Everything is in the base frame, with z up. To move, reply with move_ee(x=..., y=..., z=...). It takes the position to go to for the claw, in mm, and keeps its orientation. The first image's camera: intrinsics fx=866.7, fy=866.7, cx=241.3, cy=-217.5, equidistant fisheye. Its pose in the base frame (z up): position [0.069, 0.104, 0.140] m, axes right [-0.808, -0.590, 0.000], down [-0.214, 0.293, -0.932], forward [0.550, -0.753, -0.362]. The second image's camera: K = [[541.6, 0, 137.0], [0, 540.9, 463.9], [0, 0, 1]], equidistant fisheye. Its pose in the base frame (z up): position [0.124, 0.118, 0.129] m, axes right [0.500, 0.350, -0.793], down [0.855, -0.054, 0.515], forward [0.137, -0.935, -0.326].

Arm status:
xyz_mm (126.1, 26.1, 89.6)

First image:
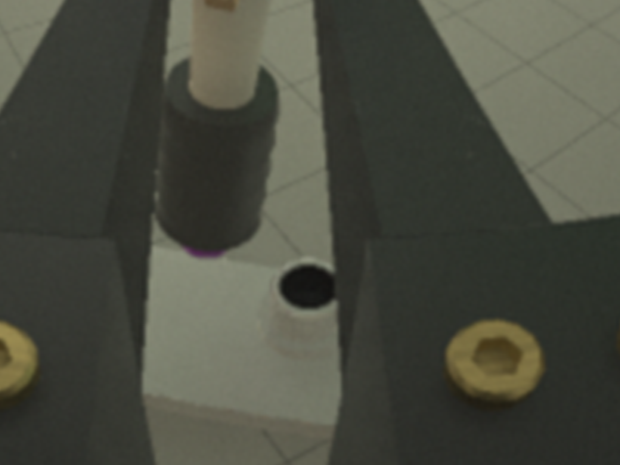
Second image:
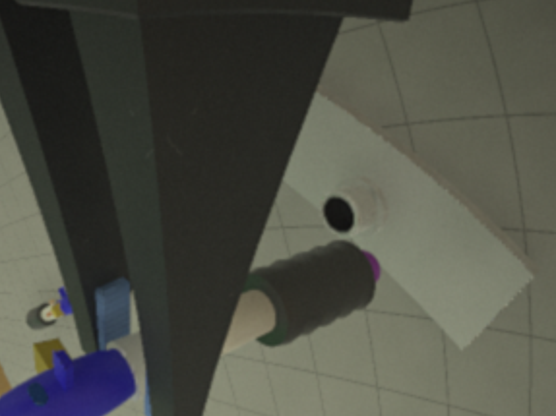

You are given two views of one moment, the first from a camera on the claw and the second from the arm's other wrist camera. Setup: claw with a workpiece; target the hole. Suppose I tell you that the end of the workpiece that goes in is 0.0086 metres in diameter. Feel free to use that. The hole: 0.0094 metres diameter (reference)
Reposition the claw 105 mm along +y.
move_ee(x=126.1, y=131.1, z=89.6)

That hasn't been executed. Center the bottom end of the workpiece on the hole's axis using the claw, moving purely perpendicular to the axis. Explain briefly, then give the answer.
Now at (126.1, 26.1, 89.6)
Move by (-14.9, -8.0, 0.0)
x: 126.1 - 14.9 = 111.2
y: 26.1 - 8.0 = 18.1
z: 89.6 + 0.0 = 89.6
=> move_ee(x=111.2, y=18.1, z=89.6)
